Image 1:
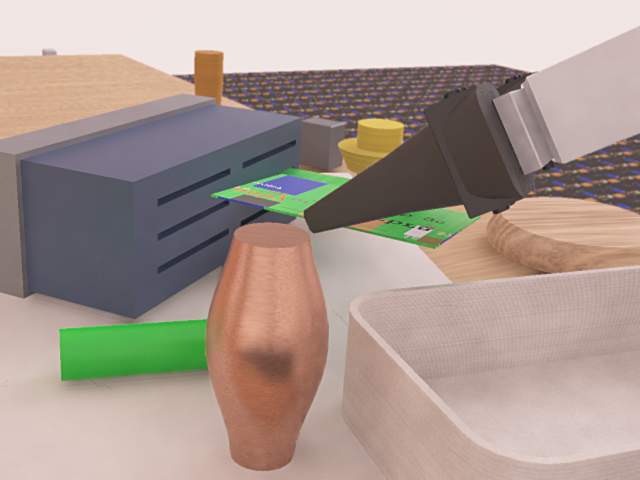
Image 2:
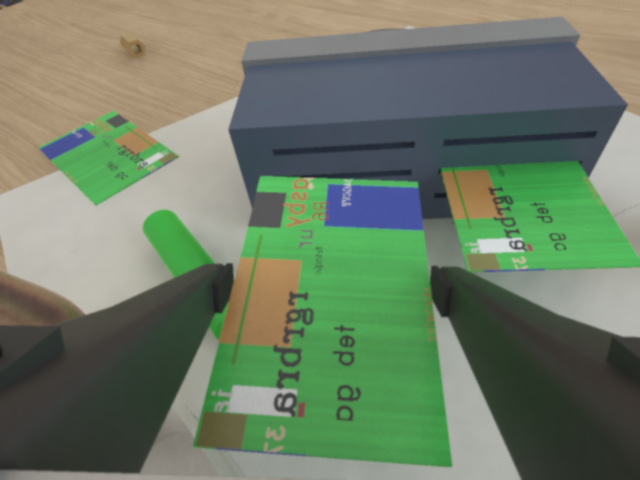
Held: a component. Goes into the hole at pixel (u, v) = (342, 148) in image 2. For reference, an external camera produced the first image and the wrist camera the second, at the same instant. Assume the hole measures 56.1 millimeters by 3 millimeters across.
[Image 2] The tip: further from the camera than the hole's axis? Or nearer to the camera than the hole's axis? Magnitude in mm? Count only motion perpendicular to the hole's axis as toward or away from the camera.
5.2 mm nearer
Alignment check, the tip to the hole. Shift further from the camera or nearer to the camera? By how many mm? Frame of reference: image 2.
5.2 mm further
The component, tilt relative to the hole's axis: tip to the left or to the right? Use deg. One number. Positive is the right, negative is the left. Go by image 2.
3
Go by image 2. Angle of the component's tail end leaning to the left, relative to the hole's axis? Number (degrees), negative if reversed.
3
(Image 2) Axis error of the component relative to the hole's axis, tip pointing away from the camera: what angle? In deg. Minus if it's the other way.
-1
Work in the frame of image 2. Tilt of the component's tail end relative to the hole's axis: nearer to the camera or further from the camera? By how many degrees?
1 deg further
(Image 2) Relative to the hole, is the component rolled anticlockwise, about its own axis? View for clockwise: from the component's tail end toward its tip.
No
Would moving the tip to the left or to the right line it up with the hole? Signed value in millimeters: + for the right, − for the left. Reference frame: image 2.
1.8
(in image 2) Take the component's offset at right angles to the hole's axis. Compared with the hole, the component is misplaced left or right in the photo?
Left
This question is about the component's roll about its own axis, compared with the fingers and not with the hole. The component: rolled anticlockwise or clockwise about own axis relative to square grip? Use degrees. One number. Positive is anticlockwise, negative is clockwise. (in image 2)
0
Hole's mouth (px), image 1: (196, 186)
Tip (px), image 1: (248, 184)
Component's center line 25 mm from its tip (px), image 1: (305, 197)
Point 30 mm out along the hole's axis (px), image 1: (262, 198)
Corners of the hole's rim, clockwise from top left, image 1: (157, 199), (230, 167), (230, 174), (157, 206)
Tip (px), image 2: (338, 179)
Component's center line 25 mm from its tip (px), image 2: (334, 234)
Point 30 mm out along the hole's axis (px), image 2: (343, 201)
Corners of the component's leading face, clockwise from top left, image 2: (264, 176), (413, 181), (413, 183), (264, 178)
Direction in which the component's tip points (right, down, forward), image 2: [0.07, -0.77, 0.64]
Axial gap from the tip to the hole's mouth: 24.7 mm
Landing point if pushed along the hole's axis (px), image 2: (338, 137)
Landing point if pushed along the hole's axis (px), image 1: (194, 174)
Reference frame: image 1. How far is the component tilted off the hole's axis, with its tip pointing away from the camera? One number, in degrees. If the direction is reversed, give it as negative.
2
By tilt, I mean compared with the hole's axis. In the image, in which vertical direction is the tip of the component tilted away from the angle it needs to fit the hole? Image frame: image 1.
Up
